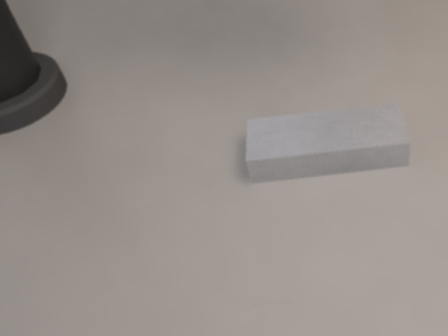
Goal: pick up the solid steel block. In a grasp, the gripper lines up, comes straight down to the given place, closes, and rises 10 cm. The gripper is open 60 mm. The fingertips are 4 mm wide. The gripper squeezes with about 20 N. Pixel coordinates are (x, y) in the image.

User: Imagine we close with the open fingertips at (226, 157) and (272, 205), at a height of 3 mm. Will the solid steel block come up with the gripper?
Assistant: No
